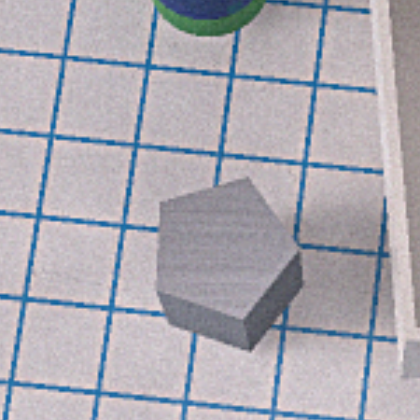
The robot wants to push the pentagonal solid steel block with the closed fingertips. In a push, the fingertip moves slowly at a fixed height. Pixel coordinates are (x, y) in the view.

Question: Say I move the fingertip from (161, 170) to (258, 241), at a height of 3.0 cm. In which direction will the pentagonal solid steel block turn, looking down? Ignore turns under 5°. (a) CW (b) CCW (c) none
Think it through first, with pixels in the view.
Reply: In the view, it goes mostly right.
The center of mass is at (225, 266). Projected to the push's height, it's at (224, 259).
The push's line passes above the center of mass.
Pushing right, above the center of mass, turns it clockwise.
Answer: a
